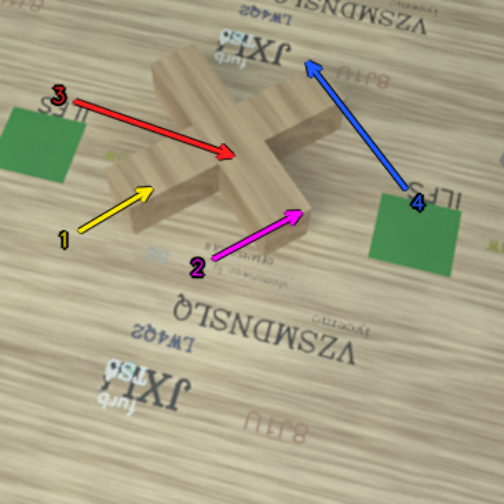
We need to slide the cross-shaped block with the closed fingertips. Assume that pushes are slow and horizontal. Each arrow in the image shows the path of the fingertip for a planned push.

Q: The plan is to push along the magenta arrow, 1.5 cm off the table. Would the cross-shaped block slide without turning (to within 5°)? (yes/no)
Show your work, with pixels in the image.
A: The push goes from [214, 258] to [299, 213].
In the image, it goes mostly right.
The center of mass is at [228, 147]. Projected to the push's height, it's at [228, 141].
The push's line passes below the center of mass.
Pushing right, below the center of mass, turns it counterclockwise.
Answer: no
